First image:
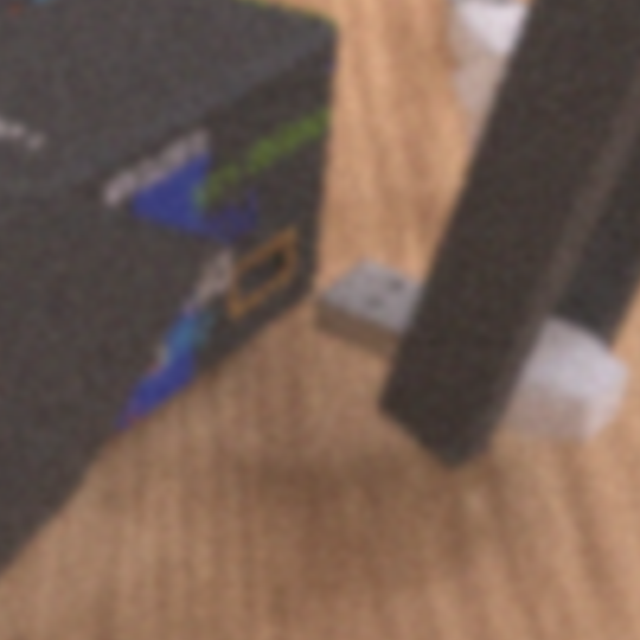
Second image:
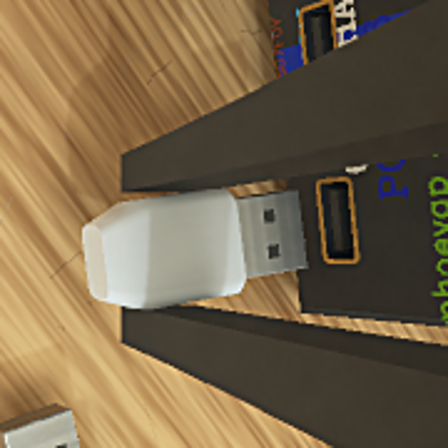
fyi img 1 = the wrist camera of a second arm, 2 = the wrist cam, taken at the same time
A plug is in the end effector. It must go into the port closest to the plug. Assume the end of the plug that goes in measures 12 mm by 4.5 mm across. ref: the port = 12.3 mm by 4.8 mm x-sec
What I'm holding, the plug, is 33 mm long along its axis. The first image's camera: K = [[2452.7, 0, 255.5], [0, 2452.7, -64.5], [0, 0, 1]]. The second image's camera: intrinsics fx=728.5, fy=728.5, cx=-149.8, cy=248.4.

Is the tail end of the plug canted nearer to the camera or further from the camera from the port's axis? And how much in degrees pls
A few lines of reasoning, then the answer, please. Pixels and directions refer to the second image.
If it were straight, the plug would be seen about 43° from end-on
It's seen about 48° from end-on
Its tail end leans 48 - 43 = 5° further from the camera, so its tip points nearer to the camera
So: further, 5 degrees
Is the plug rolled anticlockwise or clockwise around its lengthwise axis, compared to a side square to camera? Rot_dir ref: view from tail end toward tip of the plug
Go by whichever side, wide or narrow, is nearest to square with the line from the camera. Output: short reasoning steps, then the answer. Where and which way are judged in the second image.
Across its tip, its midline runs from (287, 189) to (297, 267)
Square to the camera, that would run from (283, 190) to (300, 267)
So it's rolled about 7° clockwise
So: clockwise
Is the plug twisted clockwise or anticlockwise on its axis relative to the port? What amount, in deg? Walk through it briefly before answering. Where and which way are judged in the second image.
Across its tip, its midline runs from (287, 189) to (297, 267)
Matched to the port, that would run from (287, 189) to (297, 267)
So it's rolled about 0°
So: 0 degrees
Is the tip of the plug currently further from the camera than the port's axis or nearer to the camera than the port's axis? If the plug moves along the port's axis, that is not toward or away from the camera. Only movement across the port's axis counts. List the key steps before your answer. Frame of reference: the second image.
The second image: tip at (292, 228), port at (337, 220)
The first image: tip at (337, 292), port at (261, 272)
Let g be the gap along the axis, d the offset away from the second image's camera, and s the offset downward in the second image
s ≈ 0.1 mm
In the second image it looks 5.8 mm out along the axis: 0.64 g + 0.77 d = 5.8
In the first image it looks 8.8 mm out along the axis: 0.9 g + 0.25 d + 0.35 s = 8.8
Solving: g = 9.9 mm, d = -0.7 mm
So: nearer
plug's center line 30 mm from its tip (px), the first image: (578, 394)
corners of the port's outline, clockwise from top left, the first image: (235, 273), (290, 236), (286, 272), (232, 310)
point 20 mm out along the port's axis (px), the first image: (414, 325)
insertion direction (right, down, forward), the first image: [-0.86, -0.23, 0.46]
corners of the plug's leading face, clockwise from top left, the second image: (276, 190), (299, 188), (308, 267), (285, 266)
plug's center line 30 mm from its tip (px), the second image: (115, 258)
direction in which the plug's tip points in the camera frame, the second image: [0.97, -0.15, 0.19]
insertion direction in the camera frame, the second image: [0.95, -0.13, 0.28]
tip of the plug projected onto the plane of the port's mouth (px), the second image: (341, 220)
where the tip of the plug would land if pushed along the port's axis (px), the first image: (262, 266)
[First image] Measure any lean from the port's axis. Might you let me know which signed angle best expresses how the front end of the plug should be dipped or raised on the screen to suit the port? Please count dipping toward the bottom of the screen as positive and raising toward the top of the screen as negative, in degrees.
+4°
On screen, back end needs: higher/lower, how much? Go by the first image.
Higher, 4°
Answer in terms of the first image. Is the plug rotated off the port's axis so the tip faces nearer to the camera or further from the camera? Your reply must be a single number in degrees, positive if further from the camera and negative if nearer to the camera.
-4
